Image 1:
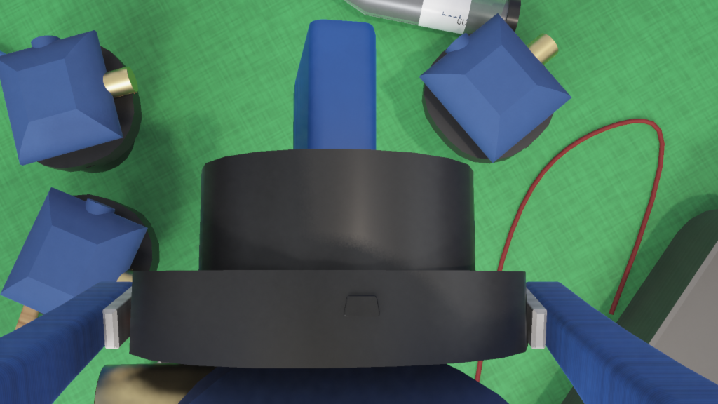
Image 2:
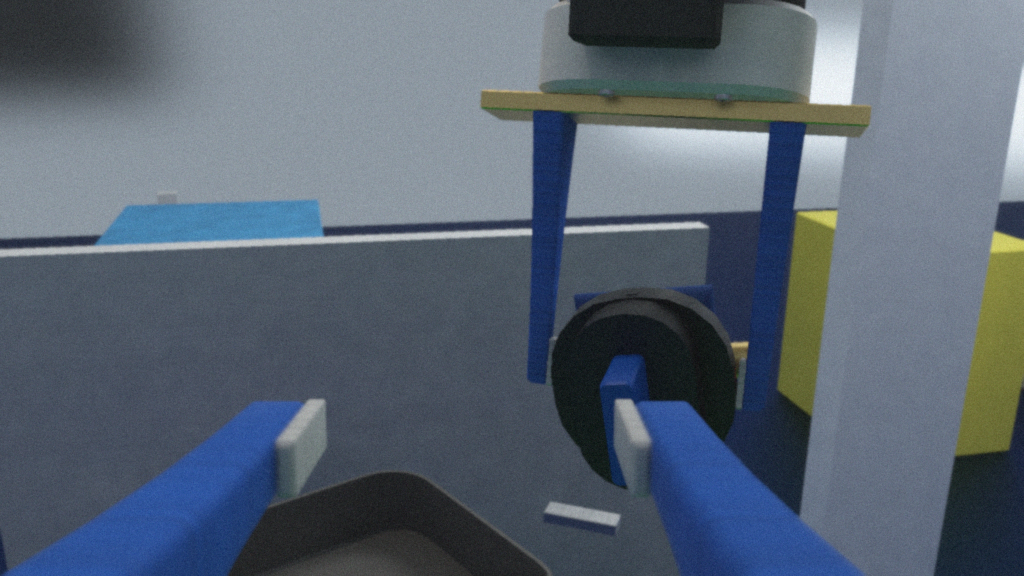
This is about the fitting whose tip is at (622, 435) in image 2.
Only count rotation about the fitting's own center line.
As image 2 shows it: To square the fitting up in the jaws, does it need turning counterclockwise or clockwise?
Clockwise
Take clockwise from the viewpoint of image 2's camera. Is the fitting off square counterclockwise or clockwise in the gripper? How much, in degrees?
Counterclockwise, 10°
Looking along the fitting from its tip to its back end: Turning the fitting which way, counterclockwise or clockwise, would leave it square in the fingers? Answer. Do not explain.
Clockwise
